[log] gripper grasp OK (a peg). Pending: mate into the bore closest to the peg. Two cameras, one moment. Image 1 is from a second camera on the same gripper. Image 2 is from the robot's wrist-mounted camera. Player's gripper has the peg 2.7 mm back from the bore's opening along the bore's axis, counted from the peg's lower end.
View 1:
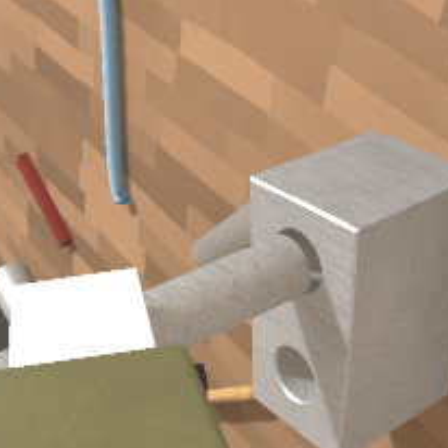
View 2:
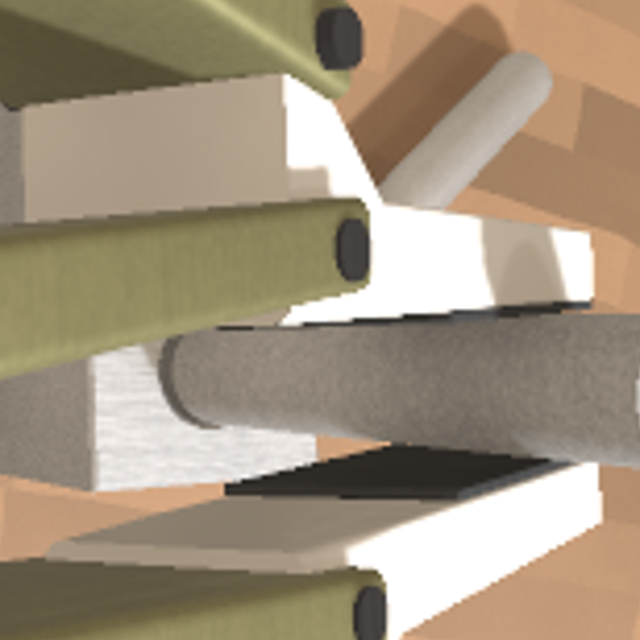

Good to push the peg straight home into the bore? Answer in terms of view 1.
Yes. It's lined up and straight, so guide it straight in.
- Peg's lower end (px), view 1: (288, 265)
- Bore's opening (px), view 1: (297, 261)
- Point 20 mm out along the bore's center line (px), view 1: (227, 293)
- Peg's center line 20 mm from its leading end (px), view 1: (217, 297)
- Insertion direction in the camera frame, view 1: [0.87, -0.37, 0.32]
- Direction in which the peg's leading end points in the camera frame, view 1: [0.87, -0.37, 0.32]
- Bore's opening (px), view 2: (211, 369)
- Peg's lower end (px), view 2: (221, 370)
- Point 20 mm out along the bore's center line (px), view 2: (292, 372)
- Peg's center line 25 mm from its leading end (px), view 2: (327, 375)
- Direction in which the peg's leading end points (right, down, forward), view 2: [-0.64, -0.06, 0.77]
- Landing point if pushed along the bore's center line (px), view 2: (210, 369)
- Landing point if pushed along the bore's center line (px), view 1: (297, 261)

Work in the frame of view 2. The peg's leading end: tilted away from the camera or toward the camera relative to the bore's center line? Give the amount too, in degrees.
0°
